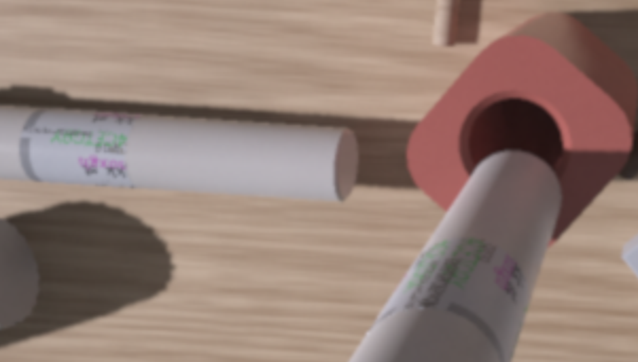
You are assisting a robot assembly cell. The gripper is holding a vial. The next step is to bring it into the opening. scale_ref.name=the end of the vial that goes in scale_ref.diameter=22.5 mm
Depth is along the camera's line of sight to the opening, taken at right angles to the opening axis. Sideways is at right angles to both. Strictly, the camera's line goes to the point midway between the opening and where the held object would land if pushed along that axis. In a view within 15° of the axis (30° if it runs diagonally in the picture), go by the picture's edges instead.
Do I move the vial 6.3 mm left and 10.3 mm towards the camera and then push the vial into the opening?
Not yet. Tilt the vial's tail end 2° towards the camera, pivoting on its tip. Then make that move, and push it straight in.
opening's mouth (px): (514, 146)
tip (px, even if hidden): (515, 195)
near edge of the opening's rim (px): (539, 106)
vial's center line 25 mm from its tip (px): (499, 228)
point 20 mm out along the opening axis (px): (502, 164)
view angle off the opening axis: 14°
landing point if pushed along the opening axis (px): (515, 194)
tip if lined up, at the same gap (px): (514, 146)
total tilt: 3°
